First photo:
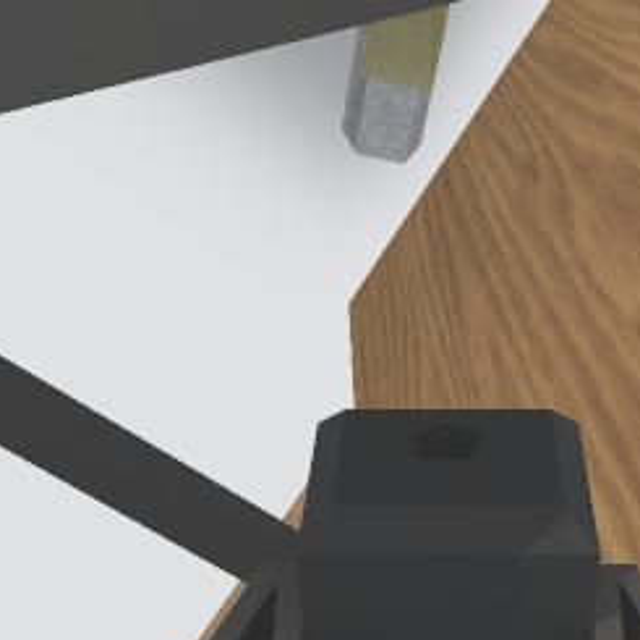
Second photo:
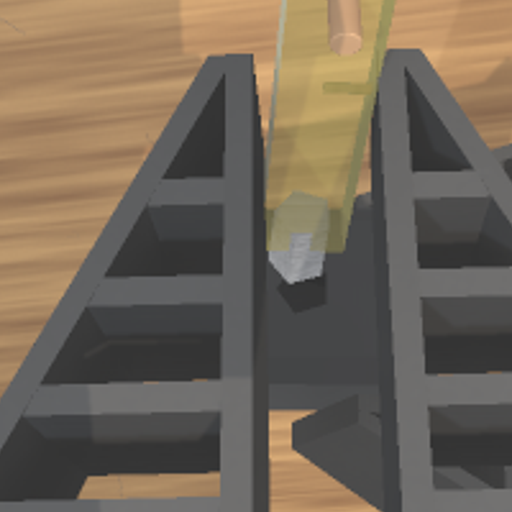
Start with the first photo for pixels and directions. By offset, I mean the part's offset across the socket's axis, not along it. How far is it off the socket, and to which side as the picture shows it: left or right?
4.1 mm to the left

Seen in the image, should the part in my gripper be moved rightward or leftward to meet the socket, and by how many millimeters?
Rightward, 4.1 mm

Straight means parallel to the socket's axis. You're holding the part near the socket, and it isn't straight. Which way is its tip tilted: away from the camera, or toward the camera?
away

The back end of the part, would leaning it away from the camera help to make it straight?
Yes

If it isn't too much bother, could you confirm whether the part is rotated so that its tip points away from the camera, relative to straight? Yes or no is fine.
Yes

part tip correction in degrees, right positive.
13

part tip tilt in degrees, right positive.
-13
